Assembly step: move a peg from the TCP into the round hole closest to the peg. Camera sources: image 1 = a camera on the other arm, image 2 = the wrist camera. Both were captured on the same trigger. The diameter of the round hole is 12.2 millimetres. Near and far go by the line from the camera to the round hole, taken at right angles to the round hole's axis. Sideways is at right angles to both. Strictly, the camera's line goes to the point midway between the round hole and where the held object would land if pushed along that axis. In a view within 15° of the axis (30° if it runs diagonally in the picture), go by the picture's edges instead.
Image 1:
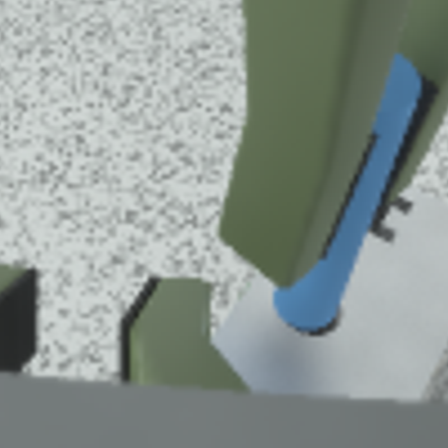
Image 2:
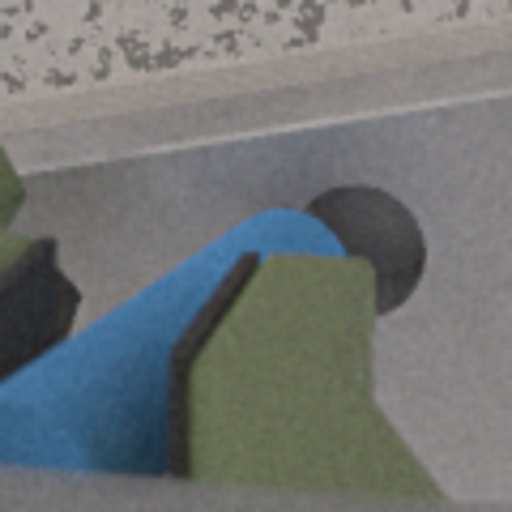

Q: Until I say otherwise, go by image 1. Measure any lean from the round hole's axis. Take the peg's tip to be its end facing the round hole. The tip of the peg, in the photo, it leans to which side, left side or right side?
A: right
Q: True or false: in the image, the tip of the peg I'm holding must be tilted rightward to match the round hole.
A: False
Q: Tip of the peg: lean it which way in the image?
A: Left
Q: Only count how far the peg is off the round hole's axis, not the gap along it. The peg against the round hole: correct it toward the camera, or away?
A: away
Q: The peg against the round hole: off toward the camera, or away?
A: toward the camera
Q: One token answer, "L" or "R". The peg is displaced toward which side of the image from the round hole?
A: L
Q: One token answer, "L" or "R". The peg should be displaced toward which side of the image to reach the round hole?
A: R
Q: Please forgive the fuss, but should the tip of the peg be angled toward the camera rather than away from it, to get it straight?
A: Yes
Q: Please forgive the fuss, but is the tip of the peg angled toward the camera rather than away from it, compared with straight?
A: No
